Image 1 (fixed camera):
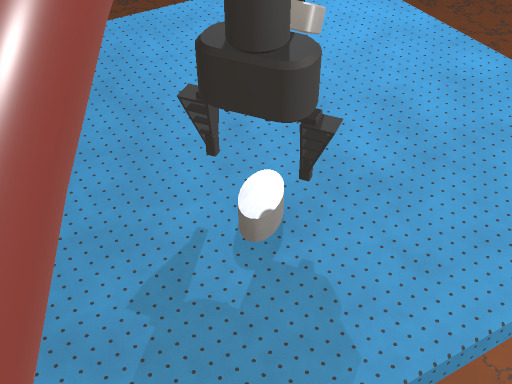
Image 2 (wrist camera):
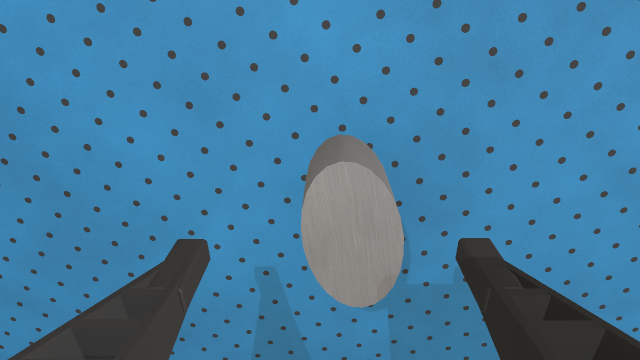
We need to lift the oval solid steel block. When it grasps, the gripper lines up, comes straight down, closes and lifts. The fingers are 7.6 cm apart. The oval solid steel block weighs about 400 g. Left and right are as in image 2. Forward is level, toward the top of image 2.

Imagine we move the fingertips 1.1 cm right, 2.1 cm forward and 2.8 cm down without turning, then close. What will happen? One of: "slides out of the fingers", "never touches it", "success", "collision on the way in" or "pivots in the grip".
slides out of the fingers

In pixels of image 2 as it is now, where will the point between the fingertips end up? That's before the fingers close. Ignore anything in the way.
(363, 152)

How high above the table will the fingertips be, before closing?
1.9 cm
